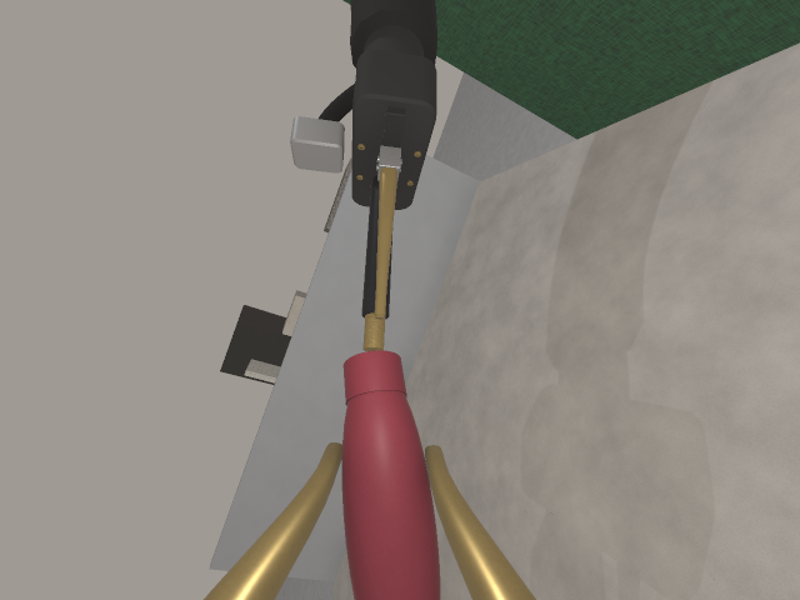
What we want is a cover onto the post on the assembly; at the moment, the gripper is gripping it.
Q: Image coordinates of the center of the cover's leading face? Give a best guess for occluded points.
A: [372, 362]

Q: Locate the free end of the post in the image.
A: [373, 350]

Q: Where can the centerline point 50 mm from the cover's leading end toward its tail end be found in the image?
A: [389, 511]

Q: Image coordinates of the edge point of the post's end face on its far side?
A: [373, 352]

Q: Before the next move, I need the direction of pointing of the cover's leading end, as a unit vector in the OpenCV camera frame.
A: [-0.14, -0.84, 0.53]

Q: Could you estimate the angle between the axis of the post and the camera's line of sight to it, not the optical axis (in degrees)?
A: 76°

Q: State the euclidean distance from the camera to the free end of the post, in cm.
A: 22.8 cm

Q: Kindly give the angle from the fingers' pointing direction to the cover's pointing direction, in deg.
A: 58°

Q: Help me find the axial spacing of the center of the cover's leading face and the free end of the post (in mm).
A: 25.8 mm

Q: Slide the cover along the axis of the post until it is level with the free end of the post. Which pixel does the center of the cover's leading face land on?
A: [376, 300]

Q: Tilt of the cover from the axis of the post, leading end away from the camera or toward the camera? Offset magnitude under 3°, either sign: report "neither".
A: away

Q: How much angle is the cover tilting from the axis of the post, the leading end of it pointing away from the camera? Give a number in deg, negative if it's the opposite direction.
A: 11

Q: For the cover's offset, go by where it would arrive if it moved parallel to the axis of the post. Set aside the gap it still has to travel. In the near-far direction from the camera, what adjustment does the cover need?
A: Move it farther from the camera.

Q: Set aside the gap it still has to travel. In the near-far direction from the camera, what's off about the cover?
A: It's too near the camera.

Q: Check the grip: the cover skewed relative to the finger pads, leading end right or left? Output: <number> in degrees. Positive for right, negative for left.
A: -9

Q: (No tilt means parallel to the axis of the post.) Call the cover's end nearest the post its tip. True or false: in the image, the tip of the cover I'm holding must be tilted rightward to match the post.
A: True

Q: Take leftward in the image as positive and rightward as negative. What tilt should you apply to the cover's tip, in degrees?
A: -9°
